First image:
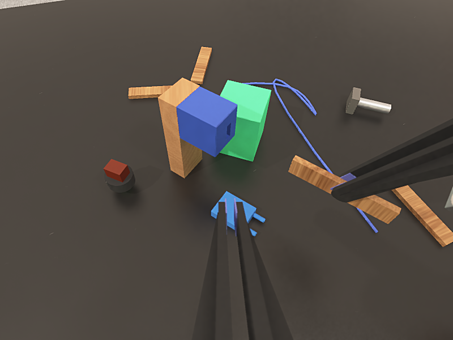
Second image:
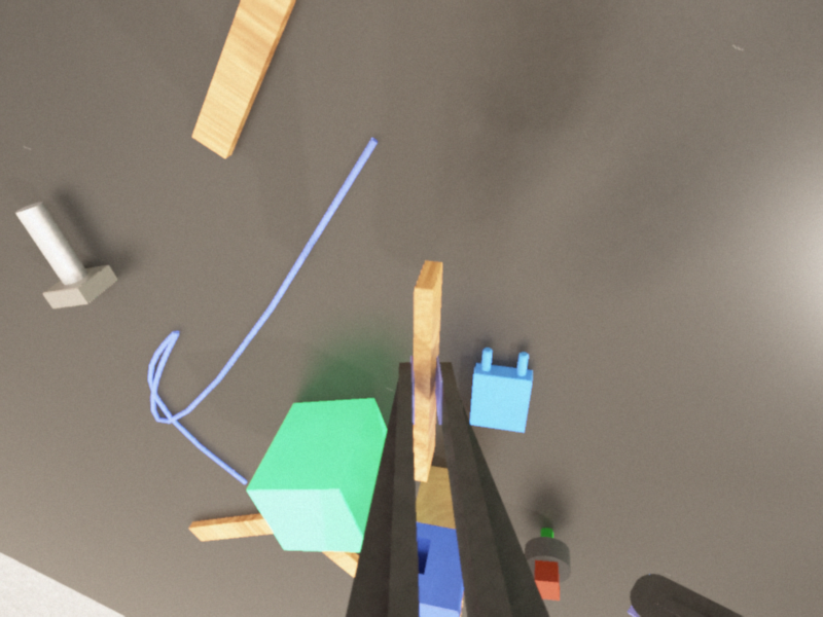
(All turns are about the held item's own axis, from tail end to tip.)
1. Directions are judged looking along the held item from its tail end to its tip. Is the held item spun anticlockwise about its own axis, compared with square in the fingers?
No
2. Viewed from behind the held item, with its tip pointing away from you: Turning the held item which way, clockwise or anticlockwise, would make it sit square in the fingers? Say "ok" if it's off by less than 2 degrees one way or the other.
Anticlockwise
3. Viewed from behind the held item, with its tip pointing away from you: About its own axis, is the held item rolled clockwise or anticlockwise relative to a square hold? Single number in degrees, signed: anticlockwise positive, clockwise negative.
-13
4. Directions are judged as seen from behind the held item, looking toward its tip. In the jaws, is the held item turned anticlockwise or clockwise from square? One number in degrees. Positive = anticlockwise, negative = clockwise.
-13
